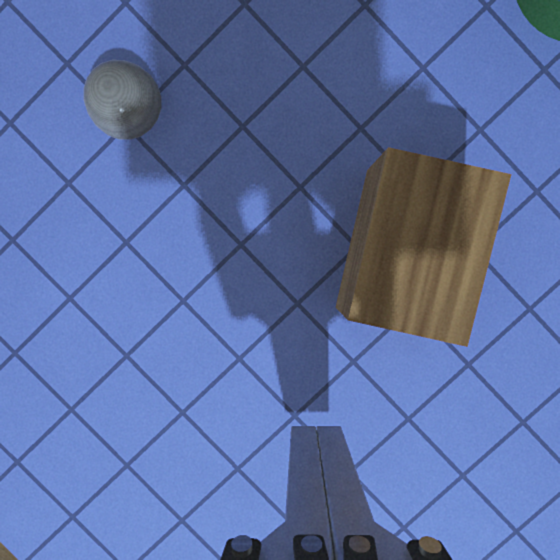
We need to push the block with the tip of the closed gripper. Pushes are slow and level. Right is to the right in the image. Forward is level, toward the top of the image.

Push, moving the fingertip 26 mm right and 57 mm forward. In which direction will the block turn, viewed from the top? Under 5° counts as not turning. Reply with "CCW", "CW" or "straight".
straight

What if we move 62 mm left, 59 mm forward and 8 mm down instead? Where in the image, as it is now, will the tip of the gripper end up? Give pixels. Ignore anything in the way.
(149, 291)

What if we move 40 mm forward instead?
(316, 347)

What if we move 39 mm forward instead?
(316, 350)
